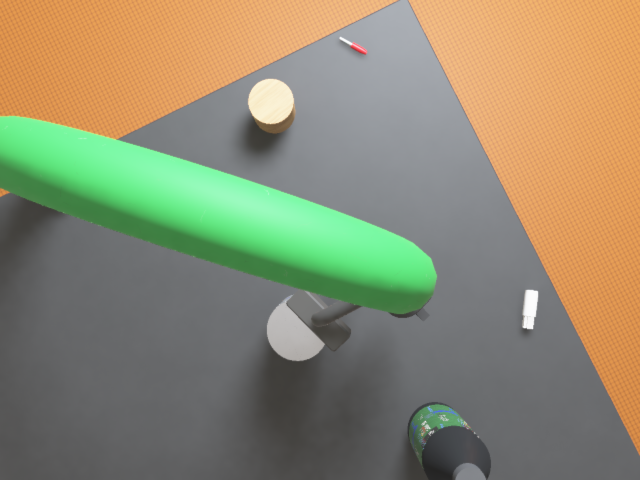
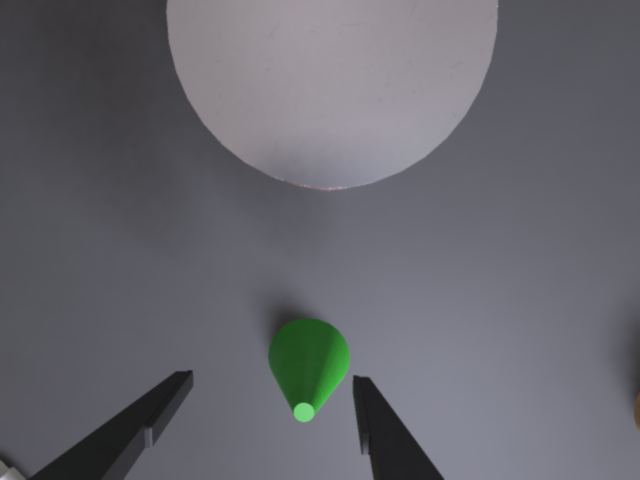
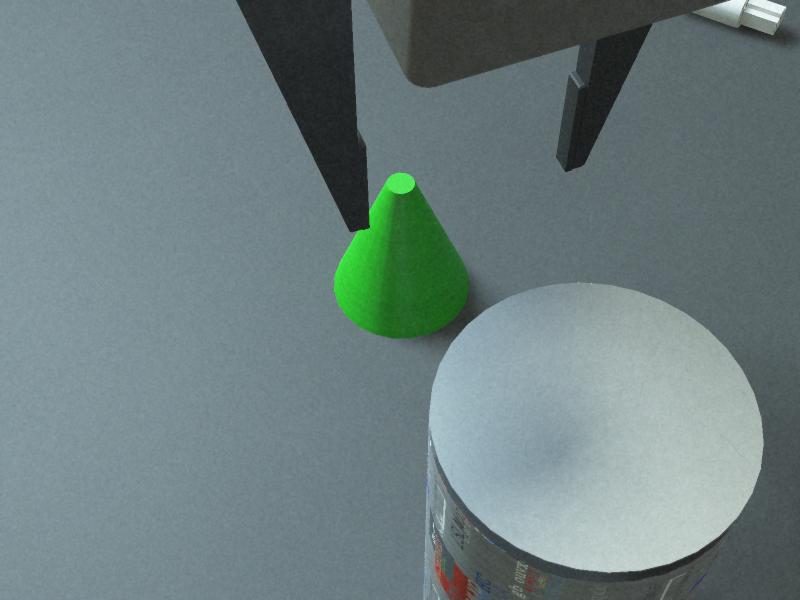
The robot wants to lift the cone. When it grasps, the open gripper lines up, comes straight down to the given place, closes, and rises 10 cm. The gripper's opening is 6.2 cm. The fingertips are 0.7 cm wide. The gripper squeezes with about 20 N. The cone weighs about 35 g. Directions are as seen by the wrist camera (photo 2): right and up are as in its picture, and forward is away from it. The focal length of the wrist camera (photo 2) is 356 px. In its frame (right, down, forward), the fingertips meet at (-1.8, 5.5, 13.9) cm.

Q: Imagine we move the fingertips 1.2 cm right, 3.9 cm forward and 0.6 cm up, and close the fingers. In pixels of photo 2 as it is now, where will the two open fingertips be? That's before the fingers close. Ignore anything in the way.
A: (245, 335) and (369, 338)

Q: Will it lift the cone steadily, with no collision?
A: No.
